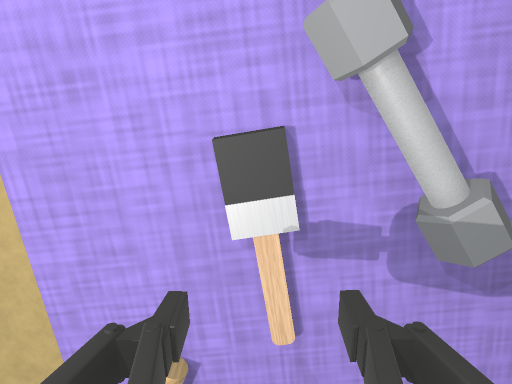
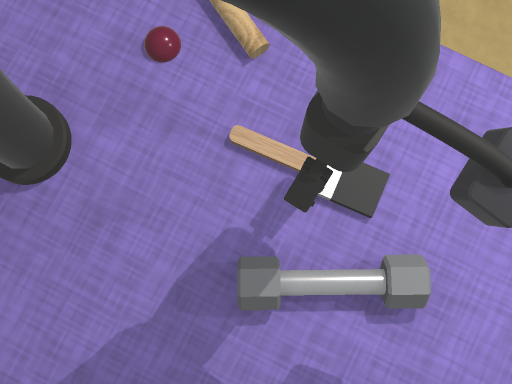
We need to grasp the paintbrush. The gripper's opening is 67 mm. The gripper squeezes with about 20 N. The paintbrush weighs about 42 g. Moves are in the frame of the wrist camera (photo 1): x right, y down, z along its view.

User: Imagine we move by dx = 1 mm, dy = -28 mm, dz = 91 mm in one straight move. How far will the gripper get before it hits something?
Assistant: All the way

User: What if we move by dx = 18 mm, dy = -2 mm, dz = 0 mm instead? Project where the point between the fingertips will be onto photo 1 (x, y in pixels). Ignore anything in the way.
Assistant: (304, 302)

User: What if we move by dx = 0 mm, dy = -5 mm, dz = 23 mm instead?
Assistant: (263, 281)

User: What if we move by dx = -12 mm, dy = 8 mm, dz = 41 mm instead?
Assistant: (240, 298)

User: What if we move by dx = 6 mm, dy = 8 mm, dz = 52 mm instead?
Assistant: (272, 293)

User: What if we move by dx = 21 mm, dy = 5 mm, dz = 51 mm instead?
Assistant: (297, 286)

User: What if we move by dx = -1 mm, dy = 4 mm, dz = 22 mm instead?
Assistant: (261, 301)

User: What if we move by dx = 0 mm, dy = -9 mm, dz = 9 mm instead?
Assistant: (263, 282)

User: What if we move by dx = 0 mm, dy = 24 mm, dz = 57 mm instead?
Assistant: (261, 315)
